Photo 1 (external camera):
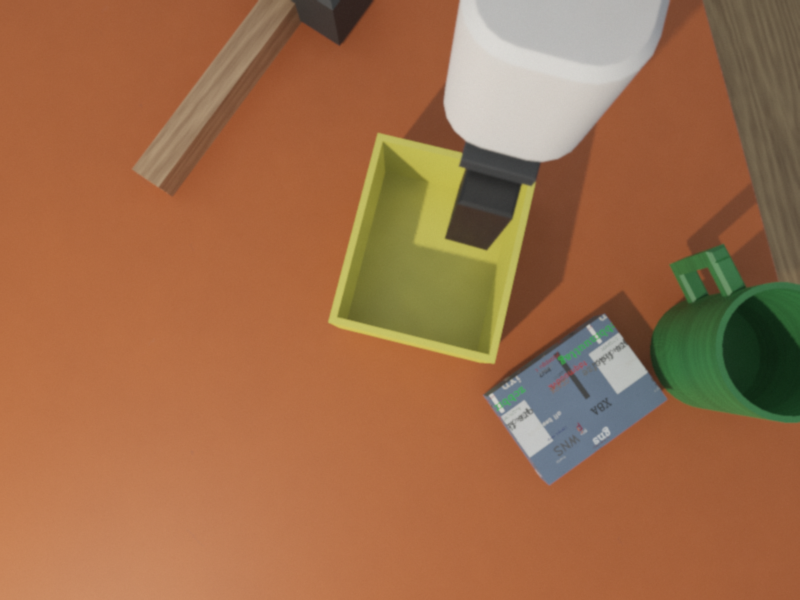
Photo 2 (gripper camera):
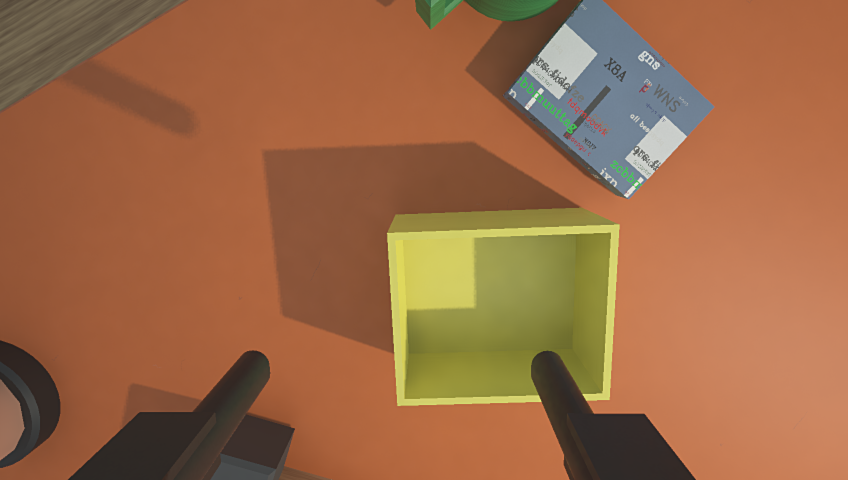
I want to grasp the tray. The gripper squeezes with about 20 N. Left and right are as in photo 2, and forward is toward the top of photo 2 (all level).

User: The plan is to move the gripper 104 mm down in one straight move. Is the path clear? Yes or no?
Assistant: Yes

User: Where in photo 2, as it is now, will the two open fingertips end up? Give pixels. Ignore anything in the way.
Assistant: [331, 280] and [492, 280]

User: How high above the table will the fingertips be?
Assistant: 23 mm

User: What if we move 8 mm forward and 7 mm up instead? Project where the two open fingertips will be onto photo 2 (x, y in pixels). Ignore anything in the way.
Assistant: [262, 355] and [535, 356]

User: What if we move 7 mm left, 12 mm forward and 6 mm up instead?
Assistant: [243, 342] and [516, 343]

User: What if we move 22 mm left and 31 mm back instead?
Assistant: [221, 438] and [469, 439]
